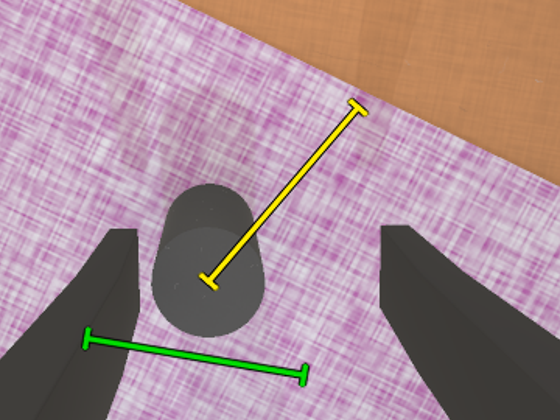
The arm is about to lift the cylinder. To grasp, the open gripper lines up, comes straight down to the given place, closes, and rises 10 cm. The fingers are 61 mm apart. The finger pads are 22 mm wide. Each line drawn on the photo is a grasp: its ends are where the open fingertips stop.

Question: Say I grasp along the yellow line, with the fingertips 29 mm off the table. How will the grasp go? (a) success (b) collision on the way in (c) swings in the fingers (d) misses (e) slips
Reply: b
